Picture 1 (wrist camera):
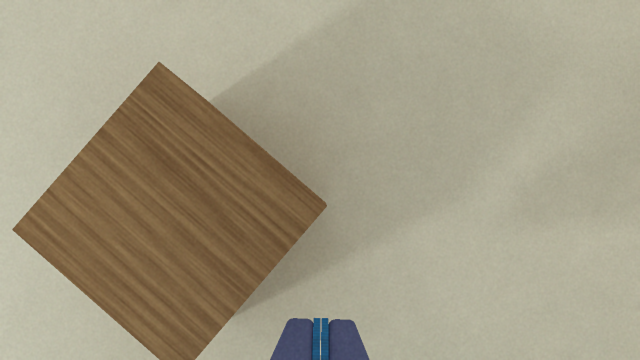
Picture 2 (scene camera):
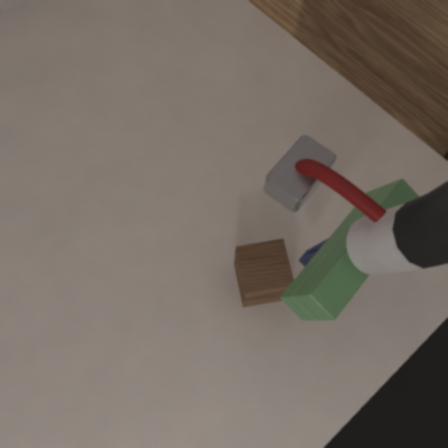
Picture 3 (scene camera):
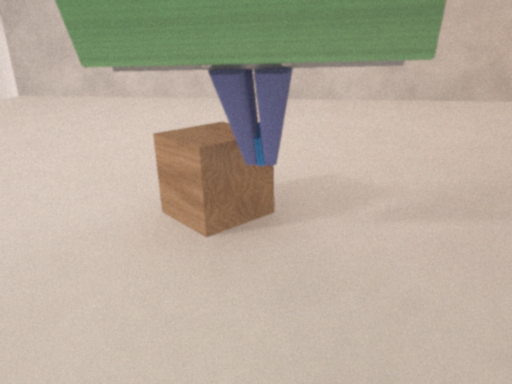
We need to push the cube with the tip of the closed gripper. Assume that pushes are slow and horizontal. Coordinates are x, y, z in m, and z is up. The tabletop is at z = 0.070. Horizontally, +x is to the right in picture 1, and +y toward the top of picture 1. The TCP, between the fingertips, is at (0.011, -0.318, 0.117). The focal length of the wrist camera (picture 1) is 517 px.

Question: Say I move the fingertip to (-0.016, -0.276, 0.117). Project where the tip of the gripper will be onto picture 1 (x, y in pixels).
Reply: (213, 172)

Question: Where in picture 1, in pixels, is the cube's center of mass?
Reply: (196, 213)

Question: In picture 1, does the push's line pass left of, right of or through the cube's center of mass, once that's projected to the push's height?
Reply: Right of it

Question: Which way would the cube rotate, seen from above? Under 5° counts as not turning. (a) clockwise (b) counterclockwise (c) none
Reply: b

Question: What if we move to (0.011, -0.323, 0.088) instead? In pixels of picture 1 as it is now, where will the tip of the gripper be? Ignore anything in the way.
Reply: (321, 331)

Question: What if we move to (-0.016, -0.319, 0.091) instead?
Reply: (233, 321)
